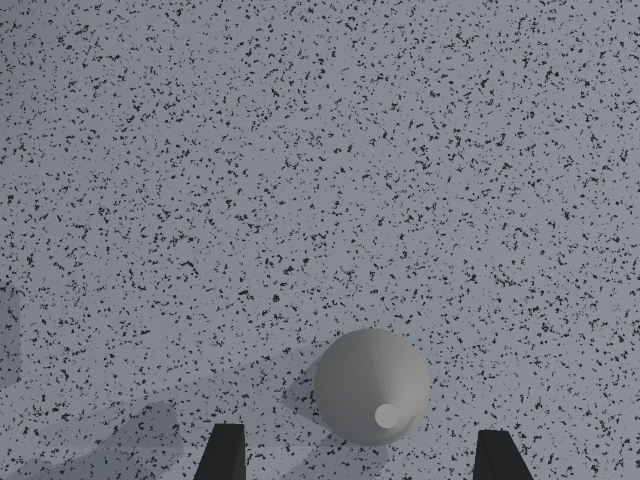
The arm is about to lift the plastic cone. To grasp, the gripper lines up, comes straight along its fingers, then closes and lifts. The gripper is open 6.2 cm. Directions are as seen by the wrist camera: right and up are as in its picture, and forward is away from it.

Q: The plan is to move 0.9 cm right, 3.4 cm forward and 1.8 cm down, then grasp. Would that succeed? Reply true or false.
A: false

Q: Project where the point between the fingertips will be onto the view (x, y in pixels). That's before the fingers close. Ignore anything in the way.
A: [379, 474]

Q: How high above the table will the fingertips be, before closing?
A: 1.7 cm

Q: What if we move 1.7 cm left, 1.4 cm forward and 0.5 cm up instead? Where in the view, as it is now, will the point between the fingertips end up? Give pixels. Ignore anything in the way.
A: [299, 423]

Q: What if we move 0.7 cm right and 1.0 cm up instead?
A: [383, 420]

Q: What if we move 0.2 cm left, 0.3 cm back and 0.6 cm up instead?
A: [353, 438]
